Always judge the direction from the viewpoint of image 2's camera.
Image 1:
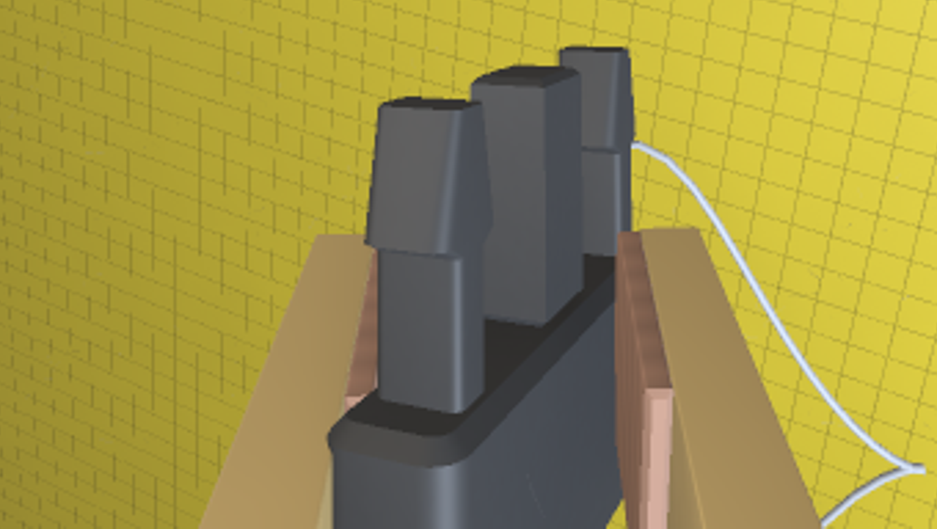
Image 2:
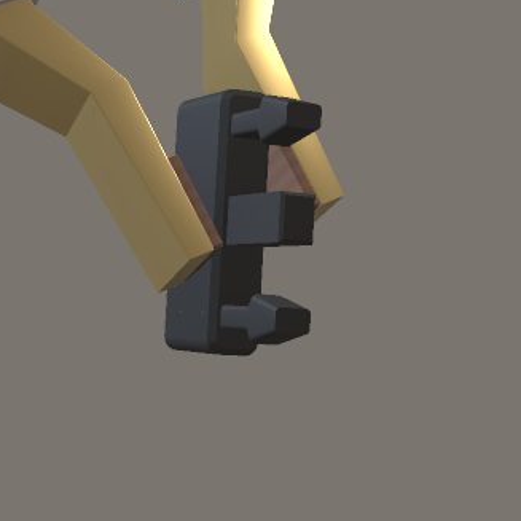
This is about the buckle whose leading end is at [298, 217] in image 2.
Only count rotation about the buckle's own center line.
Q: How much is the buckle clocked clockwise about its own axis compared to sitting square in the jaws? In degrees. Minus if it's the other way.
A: 24
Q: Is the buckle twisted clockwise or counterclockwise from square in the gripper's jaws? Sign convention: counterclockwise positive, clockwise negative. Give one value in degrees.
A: -24
